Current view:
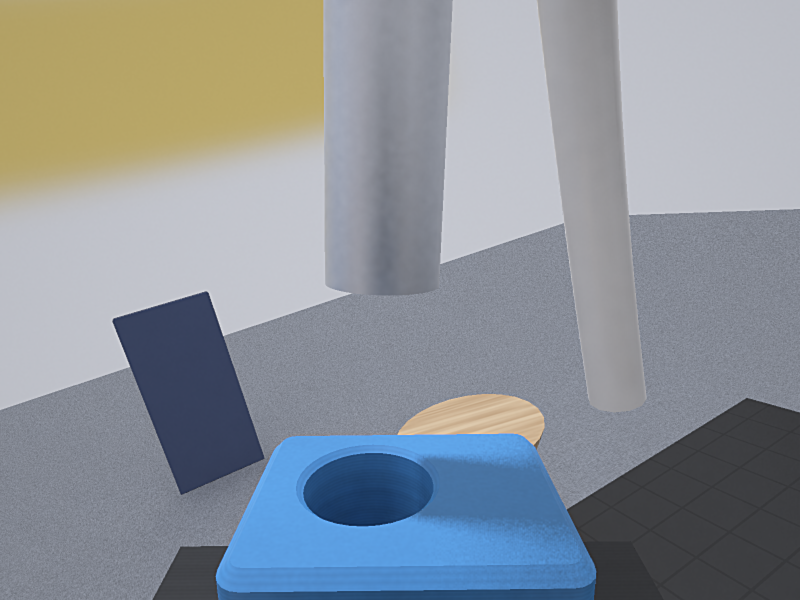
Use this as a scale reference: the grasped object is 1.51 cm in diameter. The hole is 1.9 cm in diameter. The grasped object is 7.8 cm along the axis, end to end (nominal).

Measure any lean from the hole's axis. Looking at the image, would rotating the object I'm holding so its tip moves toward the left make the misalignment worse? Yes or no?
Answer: Yes
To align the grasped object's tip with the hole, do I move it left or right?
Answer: left
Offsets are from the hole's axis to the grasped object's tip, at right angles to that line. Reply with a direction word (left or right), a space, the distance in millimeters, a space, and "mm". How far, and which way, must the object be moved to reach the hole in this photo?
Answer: left 2.6 mm
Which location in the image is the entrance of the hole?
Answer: [368, 480]
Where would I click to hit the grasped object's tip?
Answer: [382, 283]
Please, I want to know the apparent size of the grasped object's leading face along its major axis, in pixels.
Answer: 114
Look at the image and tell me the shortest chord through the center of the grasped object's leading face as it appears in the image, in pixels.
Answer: 21
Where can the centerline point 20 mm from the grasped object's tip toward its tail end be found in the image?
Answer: [385, 124]
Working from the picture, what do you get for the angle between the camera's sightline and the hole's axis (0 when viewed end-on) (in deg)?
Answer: 58
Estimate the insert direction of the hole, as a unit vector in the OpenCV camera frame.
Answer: [0.01, 0.97, 0.24]
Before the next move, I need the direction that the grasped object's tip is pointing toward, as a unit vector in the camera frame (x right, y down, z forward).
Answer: [-0.03, 0.97, 0.24]
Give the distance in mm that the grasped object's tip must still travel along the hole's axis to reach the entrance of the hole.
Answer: 29.2 mm
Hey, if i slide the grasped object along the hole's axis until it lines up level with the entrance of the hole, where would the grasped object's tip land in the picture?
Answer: [386, 478]
